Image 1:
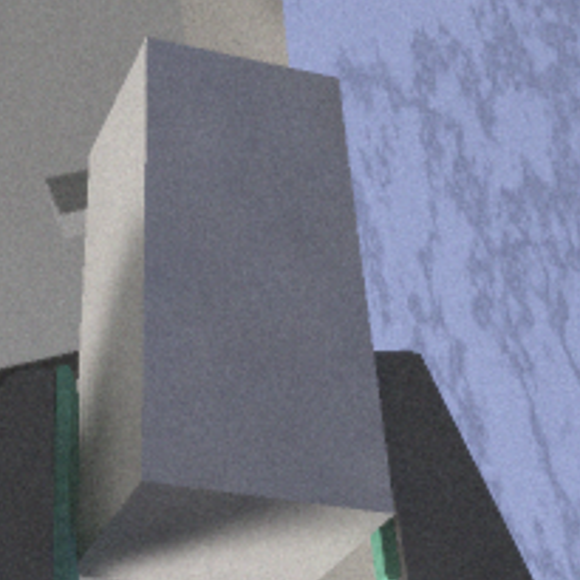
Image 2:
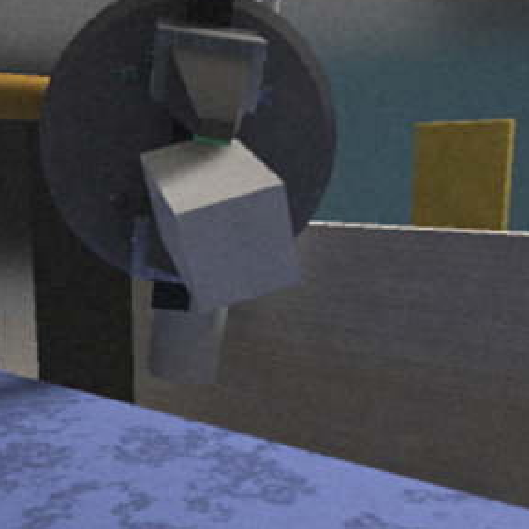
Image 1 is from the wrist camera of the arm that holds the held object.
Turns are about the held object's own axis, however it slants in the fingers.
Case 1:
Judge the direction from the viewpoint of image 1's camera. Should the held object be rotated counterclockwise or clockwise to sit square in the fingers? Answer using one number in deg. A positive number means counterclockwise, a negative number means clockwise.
21

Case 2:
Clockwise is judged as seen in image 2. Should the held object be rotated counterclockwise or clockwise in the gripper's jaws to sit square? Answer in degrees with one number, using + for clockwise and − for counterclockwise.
21

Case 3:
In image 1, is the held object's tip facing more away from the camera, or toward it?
Away

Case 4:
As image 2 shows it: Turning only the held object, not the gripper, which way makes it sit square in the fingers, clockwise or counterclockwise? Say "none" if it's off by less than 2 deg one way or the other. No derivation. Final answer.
Clockwise
